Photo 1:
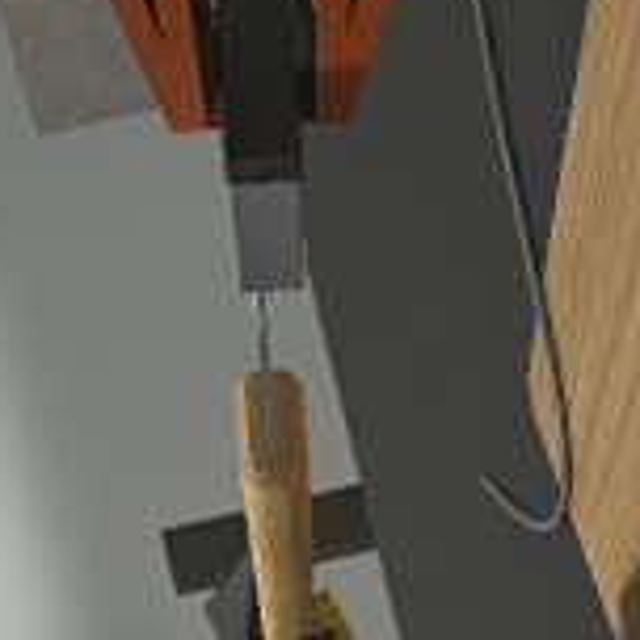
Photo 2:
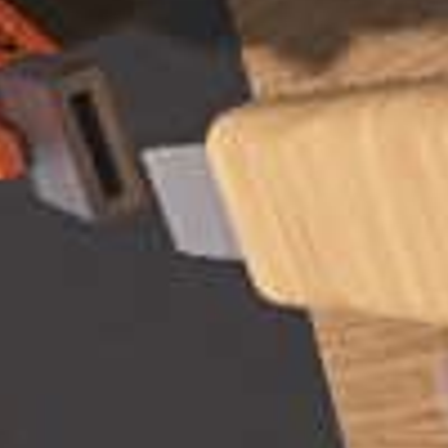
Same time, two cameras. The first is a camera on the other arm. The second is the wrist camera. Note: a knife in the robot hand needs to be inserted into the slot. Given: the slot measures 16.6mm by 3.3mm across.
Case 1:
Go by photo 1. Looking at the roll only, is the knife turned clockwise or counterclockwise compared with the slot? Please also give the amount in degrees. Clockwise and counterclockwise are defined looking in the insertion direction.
1° clockwise
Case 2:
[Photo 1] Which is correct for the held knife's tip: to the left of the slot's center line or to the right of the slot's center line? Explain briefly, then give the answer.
Tip at (258, 284), slot at (266, 207)
Gap along the axis ≈ 26.7 mm
Pushed straight in, it lands at (249, 180)
Its miss has a component of 14.9 px left
Scale that way ≈ 7.73 px/mm
Offset = 14.9 / 7.73 = 1.9 mm
Final answer: left
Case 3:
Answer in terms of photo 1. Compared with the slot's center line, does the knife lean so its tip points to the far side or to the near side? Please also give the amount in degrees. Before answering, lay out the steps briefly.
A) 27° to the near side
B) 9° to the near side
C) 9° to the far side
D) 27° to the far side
Tip at (258, 284)
50 mm back along its center line: (274, 455)
If it were straight, that would be at (269, 416)
The difference has a component of 40.2 px to the near side
At about 5.23 px/mm, that's 40.2 / 5.23 = 7.7 mm
Its tail end leans asin(7.7 / 50) = 9° that way, so its tip points to the far side
Final answer: C
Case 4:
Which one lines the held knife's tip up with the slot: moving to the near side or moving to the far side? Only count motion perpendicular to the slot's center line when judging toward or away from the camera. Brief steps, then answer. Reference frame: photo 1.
Photo 1: tip at (258, 284), slot at (266, 207)
Photo 2: tip at (162, 200), slot at (97, 145)
Let g be the gap along the axis, d the offset away from photo 1's camera, and s the offset to the right in photo 1
s ≈ -1.9 mm
In photo 1 it looks 10.1 mm out along the axis: 0.49 g - 0.87 d - 0.01 s = 10.1
In photo 2 it looks 10.5 mm out along the axis: 0.36 g + 0.6 d + 0.72 s = 10.5
Solving: g = 27.0 mm, d = 3.6 mm
Final answer: near side
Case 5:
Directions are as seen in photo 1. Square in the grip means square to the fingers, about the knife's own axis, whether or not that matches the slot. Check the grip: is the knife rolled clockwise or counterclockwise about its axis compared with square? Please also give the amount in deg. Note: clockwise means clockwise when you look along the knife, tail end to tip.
22° counterclockwise
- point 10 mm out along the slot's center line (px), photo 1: (268, 248)
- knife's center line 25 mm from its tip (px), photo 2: (230, 200)
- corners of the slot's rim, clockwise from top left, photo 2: (68, 96), (88, 88), (125, 192), (105, 201)
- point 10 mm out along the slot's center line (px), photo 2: (121, 153)
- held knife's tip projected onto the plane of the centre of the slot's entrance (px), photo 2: (93, 173)
